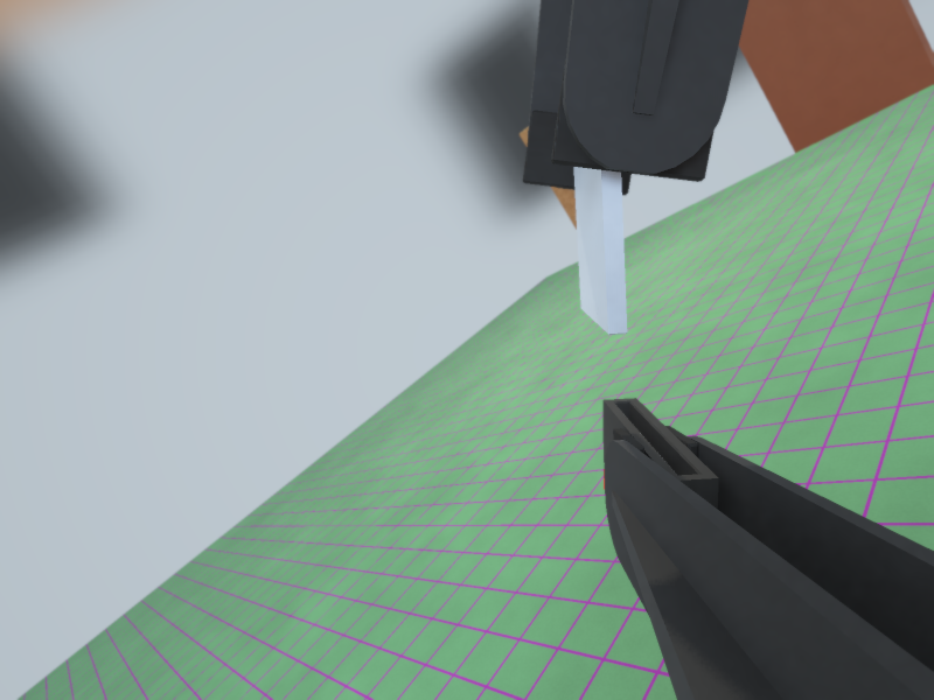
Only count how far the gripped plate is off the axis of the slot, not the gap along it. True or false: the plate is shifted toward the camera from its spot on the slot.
False
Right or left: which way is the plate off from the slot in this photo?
It's off to the left.
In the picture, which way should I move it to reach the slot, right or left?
right
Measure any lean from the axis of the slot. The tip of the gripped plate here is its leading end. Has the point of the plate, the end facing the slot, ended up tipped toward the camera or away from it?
Toward the camera
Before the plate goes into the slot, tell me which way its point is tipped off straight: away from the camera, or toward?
Toward
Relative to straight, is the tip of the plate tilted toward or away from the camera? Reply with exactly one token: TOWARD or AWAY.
TOWARD
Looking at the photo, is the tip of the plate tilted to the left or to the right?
To the right.
